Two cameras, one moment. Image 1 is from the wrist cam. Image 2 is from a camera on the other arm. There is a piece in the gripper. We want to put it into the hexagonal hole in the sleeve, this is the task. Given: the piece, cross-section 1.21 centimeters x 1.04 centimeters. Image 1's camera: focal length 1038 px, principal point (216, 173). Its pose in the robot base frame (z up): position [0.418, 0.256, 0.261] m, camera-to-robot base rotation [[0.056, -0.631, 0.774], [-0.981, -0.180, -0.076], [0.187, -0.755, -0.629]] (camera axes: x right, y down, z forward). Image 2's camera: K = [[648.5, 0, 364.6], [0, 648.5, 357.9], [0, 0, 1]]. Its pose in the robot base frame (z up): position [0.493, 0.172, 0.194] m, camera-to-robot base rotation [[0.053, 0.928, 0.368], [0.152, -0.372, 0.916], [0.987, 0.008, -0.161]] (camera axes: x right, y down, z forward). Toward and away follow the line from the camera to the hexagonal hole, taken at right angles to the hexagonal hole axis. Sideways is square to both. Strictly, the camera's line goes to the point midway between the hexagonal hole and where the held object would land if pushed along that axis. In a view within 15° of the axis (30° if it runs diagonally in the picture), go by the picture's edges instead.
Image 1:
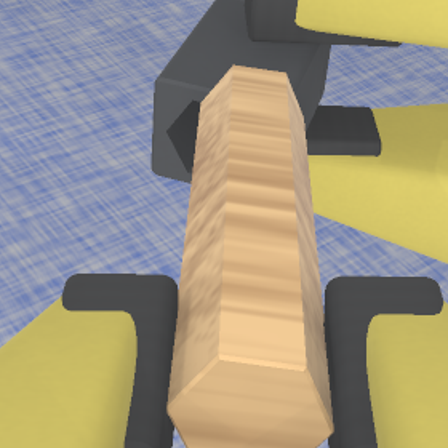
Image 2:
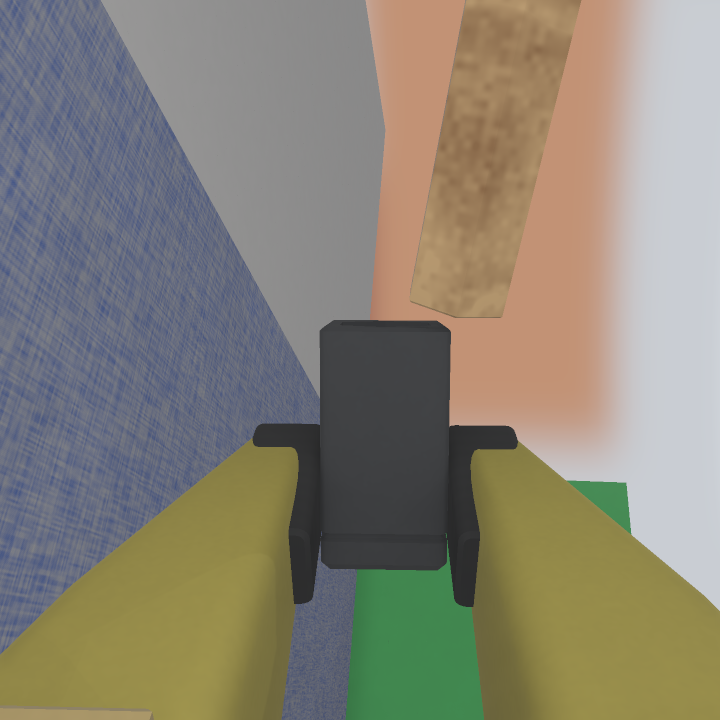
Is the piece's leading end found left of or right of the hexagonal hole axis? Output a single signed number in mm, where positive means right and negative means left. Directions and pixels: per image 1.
1.9

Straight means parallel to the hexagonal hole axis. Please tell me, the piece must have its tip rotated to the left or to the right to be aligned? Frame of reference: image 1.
To the right.

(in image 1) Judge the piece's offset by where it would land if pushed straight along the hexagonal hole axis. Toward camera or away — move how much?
9.2 mm away from the camera.

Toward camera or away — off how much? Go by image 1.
9.2 mm toward the camera.

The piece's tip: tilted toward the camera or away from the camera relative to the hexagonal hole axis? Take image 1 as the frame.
away

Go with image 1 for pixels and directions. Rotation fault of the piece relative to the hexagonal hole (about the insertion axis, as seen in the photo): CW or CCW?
CW

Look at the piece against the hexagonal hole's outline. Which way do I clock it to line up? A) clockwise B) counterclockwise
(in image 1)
B
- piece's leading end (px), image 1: (252, 109)
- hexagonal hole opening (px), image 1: (214, 143)
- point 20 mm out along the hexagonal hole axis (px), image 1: (156, 240)
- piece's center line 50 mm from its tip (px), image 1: (250, 386)
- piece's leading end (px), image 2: (454, 302)
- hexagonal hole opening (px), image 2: (385, 323)
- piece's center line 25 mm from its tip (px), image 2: (505, 68)
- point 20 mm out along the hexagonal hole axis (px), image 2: (386, 157)
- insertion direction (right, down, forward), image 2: [0.00, 0.99, 0.11]
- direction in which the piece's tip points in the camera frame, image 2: [-0.15, 0.91, 0.38]
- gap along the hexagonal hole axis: 2.8 mm
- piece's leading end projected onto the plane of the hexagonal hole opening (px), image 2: (453, 326)
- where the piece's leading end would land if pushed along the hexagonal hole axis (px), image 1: (259, 97)
